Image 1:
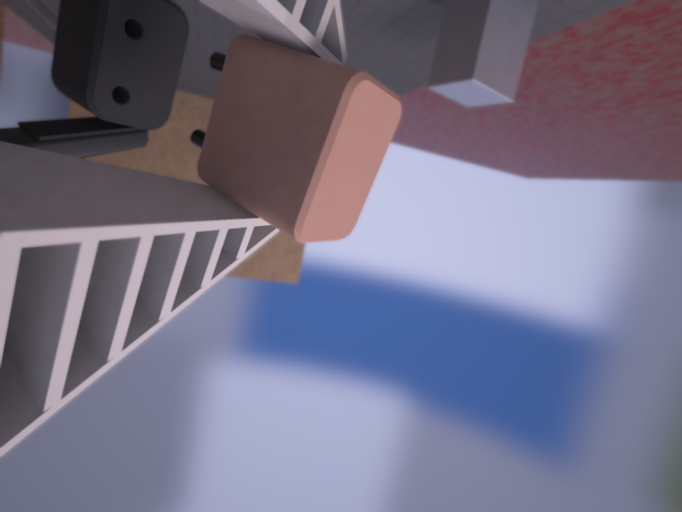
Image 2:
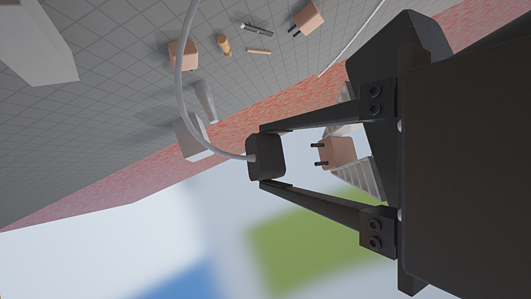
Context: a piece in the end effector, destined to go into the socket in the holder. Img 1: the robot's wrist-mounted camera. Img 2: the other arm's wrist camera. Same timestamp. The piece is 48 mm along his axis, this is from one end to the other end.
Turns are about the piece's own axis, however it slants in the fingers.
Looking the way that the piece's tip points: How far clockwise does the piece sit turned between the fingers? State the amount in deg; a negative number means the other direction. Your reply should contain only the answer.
-2
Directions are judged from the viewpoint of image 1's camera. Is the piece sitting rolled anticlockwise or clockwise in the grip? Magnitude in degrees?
anticlockwise, 2°
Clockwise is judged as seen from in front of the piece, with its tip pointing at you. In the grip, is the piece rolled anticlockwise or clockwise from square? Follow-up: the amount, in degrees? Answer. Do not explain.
clockwise, 2°
